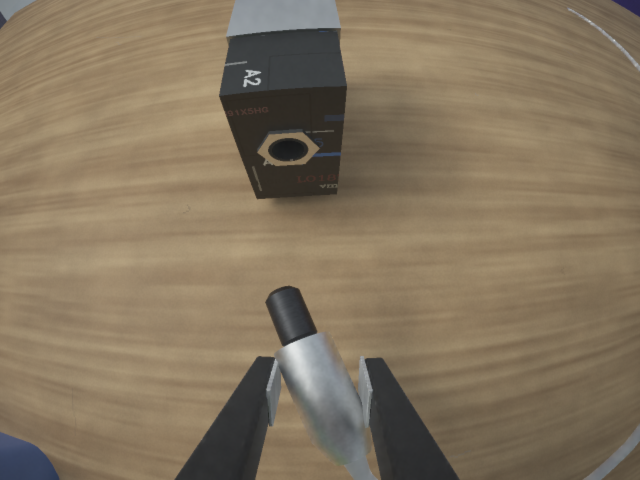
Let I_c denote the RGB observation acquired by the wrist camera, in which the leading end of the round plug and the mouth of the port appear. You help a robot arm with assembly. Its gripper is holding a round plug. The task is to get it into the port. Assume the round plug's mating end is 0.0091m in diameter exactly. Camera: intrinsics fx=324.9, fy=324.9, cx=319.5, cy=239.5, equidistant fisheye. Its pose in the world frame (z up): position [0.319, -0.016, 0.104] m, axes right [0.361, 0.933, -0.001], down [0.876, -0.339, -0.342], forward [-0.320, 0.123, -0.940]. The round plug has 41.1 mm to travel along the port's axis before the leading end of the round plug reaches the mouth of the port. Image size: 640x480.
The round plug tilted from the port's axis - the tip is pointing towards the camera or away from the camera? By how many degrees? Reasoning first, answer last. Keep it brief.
If it were straight, the round plug would be seen about 79° from end-on
It's seen about 72° from end-on
Its rear end leans 79 - 72 = 7° towards the camera, so its tip points away from the camera
Answer: 7° away

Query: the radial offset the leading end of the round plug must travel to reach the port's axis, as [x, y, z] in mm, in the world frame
[0.9, 2.9, 0.9]

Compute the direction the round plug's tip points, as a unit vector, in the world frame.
[-0.99, -0.04, -0.10]

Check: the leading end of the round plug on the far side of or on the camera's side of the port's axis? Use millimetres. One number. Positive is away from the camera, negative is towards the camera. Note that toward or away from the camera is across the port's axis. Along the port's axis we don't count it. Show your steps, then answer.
Tip at [280, 291], port at [288, 150]
Gap along the axis ≈ 41.1 mm
Pushed straight in, it lands at [278, 152]
Its miss has a component of 2.2 px away from the camera
Scale that way ≈ 1.97 px/mm
Offset = 2.2 / 1.97 = 1.1 mm
Answer: +1.1

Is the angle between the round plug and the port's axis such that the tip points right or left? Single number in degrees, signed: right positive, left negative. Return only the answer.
-19

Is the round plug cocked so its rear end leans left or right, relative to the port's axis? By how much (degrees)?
19° right

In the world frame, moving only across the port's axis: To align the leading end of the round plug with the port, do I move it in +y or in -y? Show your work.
Move right ≈ 2.9 mm, along [0.30, 0.95, -0.09]
Move away from the camera ≈ -1.1 mm, along [-0.03, -0.09, -1.00]
y: 2.9 × 0.95 + -1.1 × -0.09 = 2.9 mm
Answer: +y

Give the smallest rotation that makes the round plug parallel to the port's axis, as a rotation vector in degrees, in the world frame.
[2, 5, -20]

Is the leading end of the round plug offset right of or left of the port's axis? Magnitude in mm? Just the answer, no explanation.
2.9 mm left
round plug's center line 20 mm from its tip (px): [312, 367]
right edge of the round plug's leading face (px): [292, 287]
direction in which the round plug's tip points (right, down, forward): [-0.39, -0.83, 0.40]
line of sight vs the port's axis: 54°
